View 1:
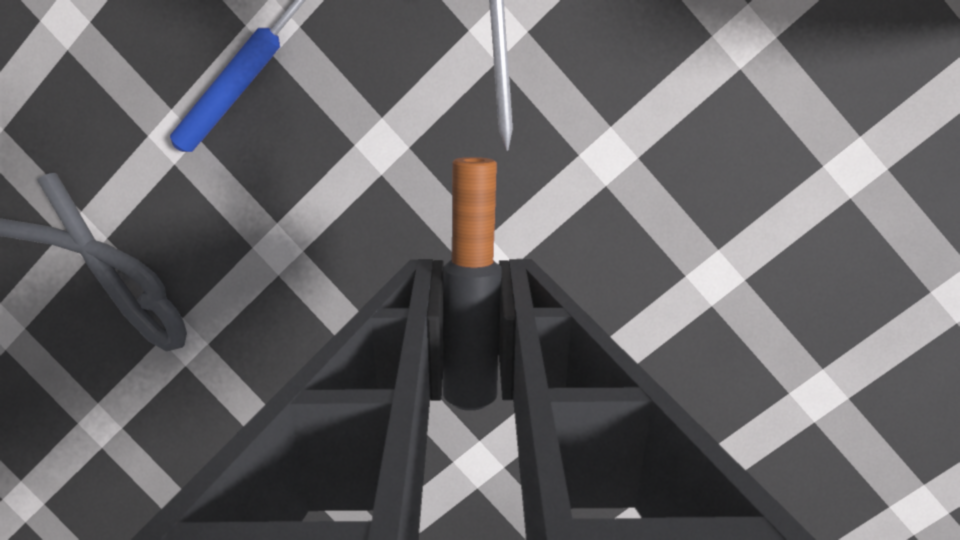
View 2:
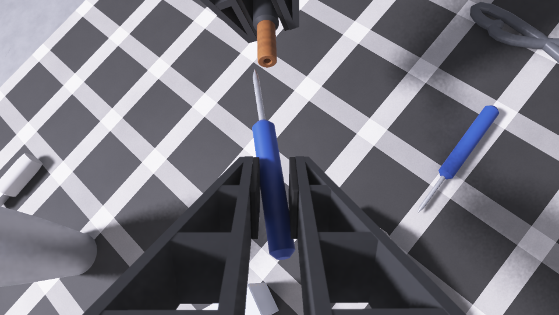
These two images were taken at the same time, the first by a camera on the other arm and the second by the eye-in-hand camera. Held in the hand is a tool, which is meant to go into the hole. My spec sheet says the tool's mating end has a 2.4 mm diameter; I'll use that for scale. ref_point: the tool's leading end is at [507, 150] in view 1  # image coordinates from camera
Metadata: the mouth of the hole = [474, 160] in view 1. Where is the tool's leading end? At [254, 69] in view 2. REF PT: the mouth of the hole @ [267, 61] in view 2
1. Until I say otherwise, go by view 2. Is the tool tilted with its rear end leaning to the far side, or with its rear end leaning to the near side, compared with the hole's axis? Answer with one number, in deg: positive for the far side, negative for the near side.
0
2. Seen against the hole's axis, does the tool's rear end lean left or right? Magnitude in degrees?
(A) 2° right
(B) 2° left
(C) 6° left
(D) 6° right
D
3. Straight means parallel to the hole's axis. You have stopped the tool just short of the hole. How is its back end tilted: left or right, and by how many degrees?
Right, 6°
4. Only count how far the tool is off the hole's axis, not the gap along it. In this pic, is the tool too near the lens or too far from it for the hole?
Too far
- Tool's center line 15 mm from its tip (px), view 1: [500, 59]
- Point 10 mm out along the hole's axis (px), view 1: [475, 101]
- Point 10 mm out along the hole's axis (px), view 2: [267, 82]
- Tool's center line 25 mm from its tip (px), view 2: [262, 122]
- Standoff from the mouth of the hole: 1.8 mm
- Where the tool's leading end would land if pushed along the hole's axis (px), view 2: [254, 66]
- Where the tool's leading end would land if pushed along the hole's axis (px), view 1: [506, 160]
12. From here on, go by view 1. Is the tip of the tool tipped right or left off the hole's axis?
Right
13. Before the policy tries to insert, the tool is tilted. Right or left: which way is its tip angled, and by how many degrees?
Right, 6 degrees
